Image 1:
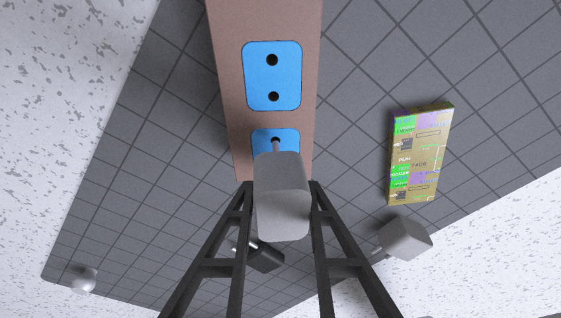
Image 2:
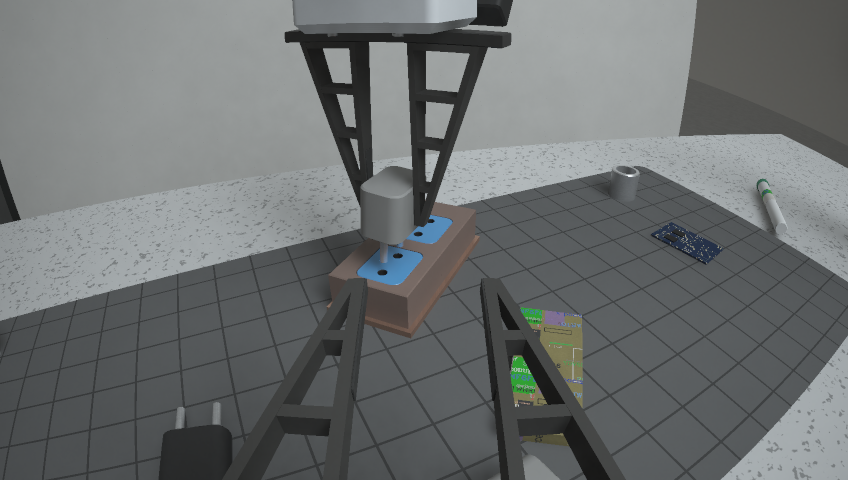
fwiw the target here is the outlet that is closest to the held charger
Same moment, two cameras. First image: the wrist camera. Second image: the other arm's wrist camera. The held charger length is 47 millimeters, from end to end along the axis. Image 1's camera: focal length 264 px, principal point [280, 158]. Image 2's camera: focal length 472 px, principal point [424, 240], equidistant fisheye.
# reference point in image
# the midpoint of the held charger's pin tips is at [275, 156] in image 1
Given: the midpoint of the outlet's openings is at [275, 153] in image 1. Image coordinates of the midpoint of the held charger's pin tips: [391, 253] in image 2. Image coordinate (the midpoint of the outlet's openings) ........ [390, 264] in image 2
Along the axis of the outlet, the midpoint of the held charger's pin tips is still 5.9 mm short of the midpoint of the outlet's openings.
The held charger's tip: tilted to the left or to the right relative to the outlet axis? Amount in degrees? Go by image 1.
left, 4.8°

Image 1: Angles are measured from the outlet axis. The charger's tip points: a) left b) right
a

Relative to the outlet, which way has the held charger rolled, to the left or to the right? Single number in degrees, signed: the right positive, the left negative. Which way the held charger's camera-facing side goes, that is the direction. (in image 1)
1.3

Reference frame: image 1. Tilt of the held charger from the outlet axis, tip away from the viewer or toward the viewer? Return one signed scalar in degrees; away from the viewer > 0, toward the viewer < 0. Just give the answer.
0.4

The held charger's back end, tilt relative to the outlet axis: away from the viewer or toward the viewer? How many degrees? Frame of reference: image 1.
toward, 0.4°

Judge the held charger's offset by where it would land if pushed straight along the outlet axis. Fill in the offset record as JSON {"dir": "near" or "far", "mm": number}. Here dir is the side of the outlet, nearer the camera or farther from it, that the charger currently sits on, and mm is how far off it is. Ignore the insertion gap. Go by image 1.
{"dir": "near", "mm": 2}

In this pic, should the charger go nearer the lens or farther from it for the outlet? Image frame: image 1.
Farther

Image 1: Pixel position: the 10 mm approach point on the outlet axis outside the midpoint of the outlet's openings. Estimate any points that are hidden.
[275, 163]

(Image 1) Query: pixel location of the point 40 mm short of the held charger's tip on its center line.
[281, 208]

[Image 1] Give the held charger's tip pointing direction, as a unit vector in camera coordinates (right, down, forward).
[-0.08, -0.62, 0.78]

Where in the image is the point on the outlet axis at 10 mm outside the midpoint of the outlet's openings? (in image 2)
[389, 249]

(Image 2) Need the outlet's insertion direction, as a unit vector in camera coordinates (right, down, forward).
[0.01, 0.86, 0.51]

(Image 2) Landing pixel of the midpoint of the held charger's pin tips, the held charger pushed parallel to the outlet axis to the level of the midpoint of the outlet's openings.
[392, 262]

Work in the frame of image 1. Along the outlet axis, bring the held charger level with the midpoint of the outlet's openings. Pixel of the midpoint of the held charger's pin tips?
[275, 150]

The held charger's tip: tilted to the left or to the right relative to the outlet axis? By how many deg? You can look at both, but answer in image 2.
left, 4.2°

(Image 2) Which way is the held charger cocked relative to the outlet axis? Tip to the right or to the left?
left

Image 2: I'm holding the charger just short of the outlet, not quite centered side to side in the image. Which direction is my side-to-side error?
Rightward.

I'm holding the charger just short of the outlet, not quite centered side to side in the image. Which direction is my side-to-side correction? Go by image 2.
Leftward.
